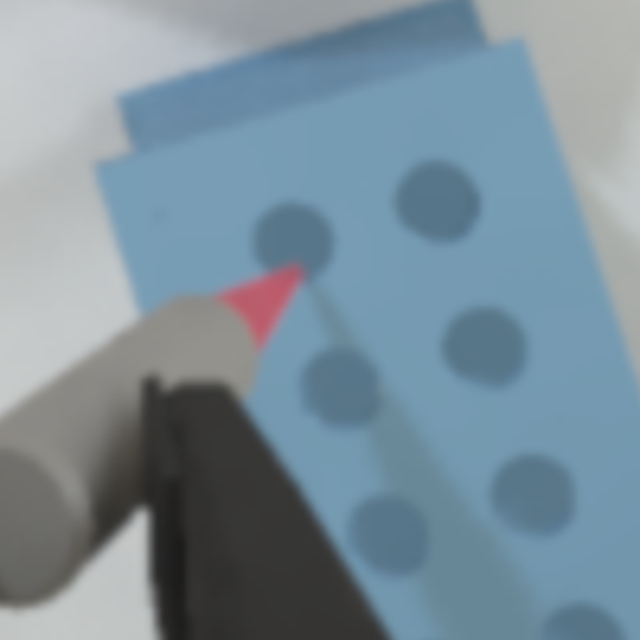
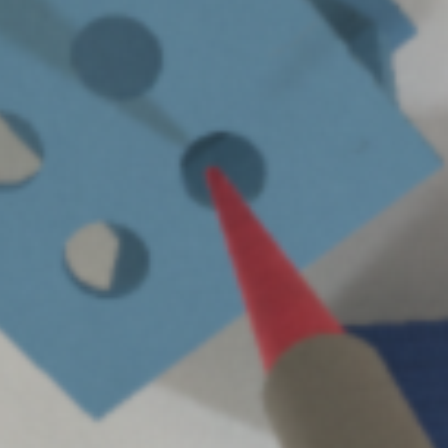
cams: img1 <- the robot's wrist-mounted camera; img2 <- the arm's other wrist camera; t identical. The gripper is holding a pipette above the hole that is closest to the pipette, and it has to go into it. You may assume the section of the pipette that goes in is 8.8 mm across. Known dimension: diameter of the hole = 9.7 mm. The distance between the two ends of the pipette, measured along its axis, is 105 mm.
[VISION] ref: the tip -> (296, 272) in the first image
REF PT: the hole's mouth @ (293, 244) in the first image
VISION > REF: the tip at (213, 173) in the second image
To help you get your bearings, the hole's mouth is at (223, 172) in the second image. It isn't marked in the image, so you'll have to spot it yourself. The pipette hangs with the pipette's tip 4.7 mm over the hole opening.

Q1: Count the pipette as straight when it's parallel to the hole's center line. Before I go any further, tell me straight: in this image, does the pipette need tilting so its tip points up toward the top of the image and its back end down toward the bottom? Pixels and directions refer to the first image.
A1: Yes

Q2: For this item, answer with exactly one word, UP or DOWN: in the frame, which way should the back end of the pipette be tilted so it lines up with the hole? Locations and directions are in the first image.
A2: DOWN

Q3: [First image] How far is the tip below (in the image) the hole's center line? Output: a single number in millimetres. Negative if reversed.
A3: 1.9

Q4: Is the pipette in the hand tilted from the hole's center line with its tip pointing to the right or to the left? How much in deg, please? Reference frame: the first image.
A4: right, 12°

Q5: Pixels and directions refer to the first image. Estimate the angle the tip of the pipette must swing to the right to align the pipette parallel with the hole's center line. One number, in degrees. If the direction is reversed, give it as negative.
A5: -12

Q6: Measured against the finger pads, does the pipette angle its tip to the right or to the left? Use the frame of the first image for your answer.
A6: right
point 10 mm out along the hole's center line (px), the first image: (296, 266)
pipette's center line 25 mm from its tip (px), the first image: (253, 309)
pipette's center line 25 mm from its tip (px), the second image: (262, 269)
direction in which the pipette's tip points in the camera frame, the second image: [-0.36, -0.43, 0.83]
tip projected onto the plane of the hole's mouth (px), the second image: (215, 158)
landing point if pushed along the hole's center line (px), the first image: (295, 261)

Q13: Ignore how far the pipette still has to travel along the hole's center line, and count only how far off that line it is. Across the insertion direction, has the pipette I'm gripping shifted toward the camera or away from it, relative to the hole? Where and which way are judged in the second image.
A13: It has shifted toward the camera.
